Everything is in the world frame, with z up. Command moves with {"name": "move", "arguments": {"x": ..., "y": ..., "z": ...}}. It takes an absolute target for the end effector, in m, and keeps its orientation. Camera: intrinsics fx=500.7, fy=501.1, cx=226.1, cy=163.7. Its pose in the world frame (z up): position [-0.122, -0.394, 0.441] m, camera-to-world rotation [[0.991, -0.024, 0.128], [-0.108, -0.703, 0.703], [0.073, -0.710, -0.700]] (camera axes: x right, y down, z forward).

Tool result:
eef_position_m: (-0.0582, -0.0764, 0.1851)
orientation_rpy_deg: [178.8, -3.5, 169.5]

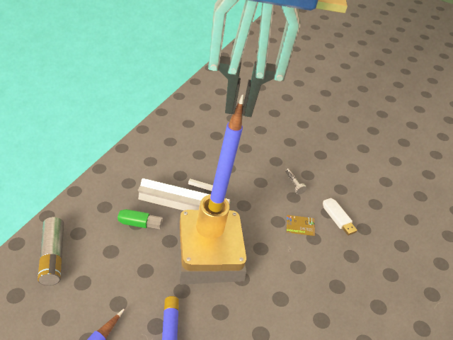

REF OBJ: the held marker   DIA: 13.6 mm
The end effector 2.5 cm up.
{"name": "move", "arguments": {"x": -0.0582, "y": -0.0764, "z": 0.2101}}
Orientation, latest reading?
[178.8, -3.5, 169.5]
